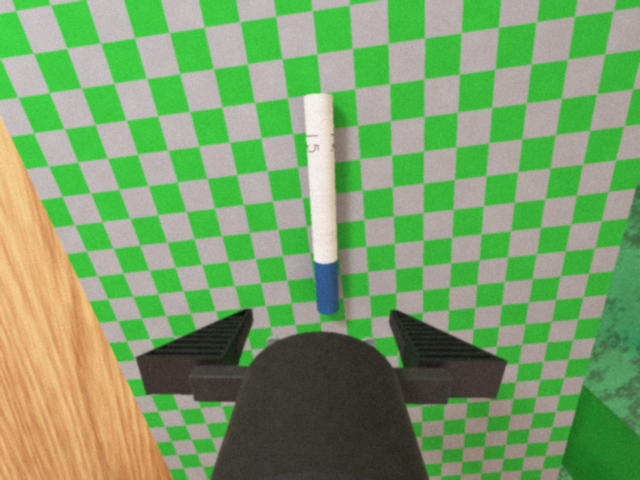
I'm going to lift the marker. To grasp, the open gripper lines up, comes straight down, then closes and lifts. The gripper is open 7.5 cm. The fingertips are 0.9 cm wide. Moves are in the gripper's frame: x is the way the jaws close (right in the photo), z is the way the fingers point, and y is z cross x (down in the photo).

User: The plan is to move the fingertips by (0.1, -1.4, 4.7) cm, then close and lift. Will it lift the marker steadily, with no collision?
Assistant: Yes.
